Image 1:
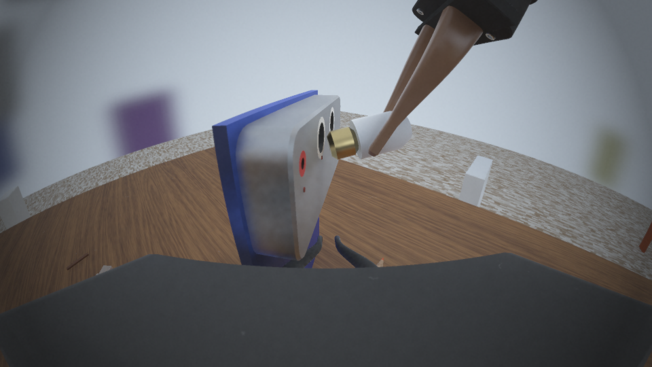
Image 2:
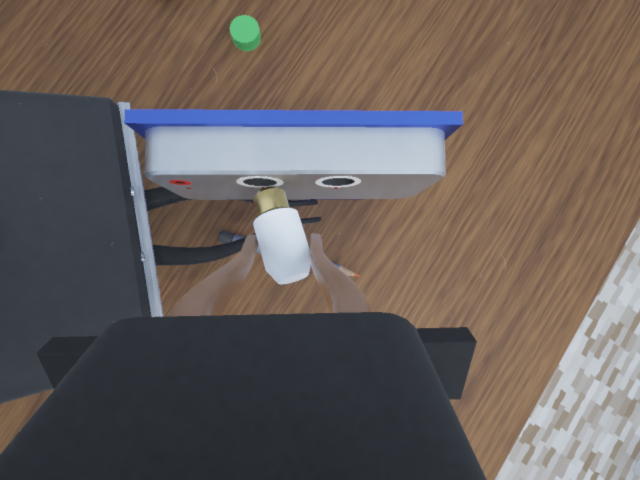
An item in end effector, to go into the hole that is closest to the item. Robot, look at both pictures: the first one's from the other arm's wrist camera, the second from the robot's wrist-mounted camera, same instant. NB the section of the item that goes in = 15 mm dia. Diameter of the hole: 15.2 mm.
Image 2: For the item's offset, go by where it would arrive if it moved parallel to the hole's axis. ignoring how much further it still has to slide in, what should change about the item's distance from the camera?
make it closer
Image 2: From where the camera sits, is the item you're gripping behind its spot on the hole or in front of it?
Behind
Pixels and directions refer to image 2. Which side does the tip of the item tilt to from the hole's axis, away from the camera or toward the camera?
away
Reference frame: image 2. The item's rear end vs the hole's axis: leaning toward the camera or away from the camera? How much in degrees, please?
toward, 16°
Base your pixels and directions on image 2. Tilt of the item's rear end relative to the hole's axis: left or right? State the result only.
right
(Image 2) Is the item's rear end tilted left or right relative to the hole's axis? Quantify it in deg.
right, 14°
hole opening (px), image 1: (321, 137)
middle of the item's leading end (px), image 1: (329, 146)
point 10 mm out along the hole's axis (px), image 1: (341, 138)
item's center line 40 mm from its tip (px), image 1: (401, 128)
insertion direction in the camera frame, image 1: [-0.99, -0.08, 0.15]
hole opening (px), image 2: (260, 182)
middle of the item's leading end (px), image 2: (268, 192)
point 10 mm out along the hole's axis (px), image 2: (260, 204)
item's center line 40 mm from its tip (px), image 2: (291, 272)
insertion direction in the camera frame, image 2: [-0.01, -1.00, 0.07]
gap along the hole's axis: 3.5 mm
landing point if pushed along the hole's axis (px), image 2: (267, 185)
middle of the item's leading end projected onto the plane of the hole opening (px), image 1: (322, 146)
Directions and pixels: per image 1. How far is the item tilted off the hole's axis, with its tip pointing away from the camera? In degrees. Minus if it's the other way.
-12
